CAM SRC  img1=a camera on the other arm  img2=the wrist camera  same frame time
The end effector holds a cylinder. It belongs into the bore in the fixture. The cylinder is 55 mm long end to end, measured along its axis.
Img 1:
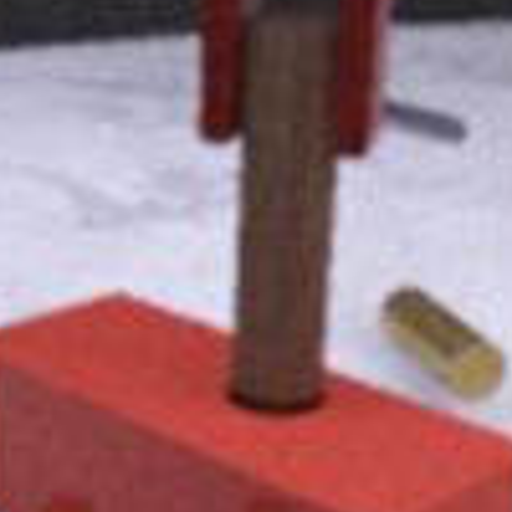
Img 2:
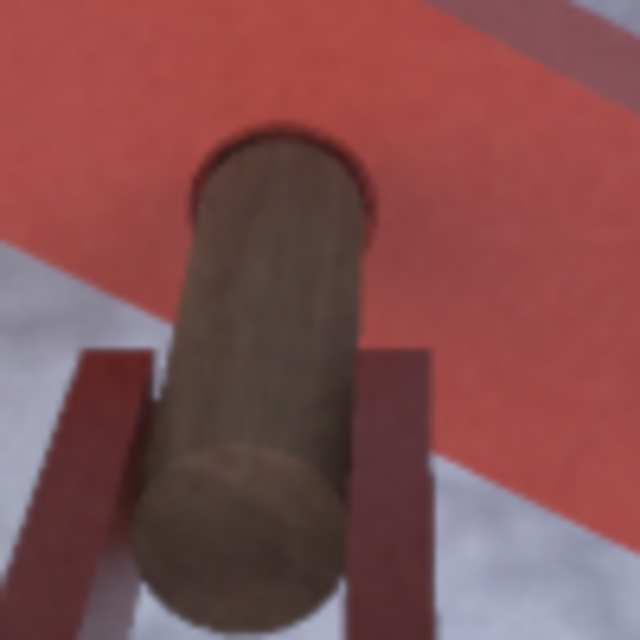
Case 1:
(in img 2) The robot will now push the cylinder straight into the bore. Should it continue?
Yes. It's lined up and straight, so guide it straight in.
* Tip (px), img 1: [276, 383]
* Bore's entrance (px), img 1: [275, 394]
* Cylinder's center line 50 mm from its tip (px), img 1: [295, 51]
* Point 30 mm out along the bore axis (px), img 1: [286, 202]
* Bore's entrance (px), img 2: [283, 210]
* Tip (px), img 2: [281, 217]
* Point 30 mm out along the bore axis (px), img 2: [262, 350]
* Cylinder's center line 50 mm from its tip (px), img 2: [246, 504]
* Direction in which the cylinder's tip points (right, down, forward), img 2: [-0.01, -0.37, 0.93]
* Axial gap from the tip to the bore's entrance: 1.8 mm
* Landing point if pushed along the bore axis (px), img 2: [282, 210]
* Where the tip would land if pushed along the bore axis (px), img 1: [276, 394]
